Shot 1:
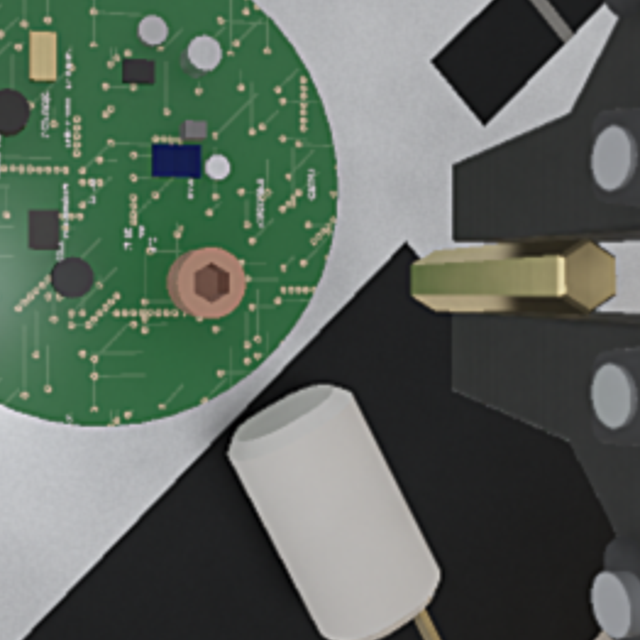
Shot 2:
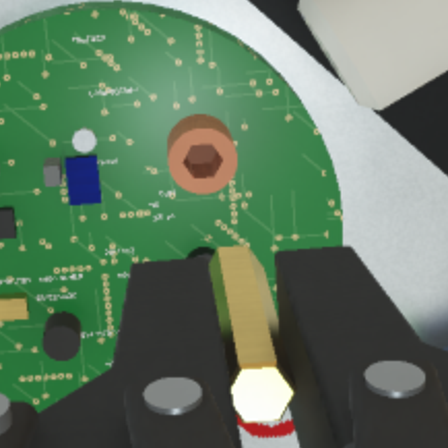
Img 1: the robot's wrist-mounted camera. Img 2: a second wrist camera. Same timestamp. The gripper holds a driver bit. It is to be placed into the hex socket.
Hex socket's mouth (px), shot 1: (211, 282)
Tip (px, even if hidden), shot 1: (433, 280)
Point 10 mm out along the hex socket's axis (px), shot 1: (225, 282)
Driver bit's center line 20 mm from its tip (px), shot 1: (525, 277)
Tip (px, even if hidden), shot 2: (233, 268)
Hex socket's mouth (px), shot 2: (202, 161)
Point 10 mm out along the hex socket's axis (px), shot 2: (206, 178)
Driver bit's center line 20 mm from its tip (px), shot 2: (249, 343)
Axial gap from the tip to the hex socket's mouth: 72.3 mm
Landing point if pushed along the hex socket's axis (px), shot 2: (198, 111)
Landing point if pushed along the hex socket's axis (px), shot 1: (262, 281)
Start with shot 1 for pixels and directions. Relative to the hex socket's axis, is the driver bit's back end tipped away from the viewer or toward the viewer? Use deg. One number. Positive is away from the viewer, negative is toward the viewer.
1.1
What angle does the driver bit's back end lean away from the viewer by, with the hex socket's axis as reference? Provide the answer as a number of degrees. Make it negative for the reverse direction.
1.1
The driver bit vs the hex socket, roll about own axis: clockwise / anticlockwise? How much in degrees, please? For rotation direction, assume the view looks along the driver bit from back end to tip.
0.0°
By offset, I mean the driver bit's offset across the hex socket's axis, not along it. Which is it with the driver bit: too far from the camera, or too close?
Too far from the camera, 10.0 mm.
